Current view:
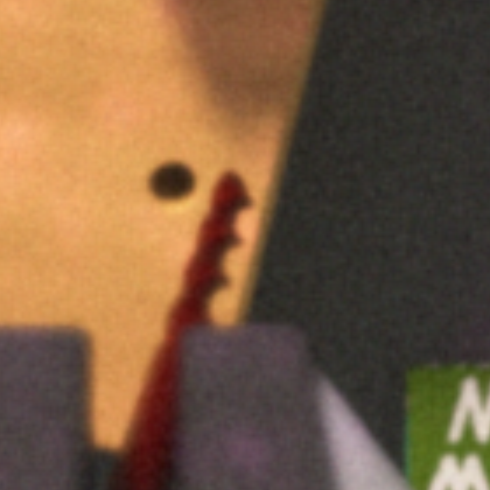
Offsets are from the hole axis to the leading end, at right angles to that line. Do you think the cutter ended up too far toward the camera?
Yes
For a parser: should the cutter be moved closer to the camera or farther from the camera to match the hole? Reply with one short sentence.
It should be moved farther from the camera.
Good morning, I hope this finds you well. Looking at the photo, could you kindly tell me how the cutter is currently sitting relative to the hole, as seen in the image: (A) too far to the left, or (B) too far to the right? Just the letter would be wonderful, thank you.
B
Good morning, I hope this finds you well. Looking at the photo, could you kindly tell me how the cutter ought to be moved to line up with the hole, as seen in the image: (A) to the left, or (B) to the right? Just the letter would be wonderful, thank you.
A
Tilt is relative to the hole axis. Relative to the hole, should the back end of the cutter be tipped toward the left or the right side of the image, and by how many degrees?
Toward the right side, 5.3 degrees
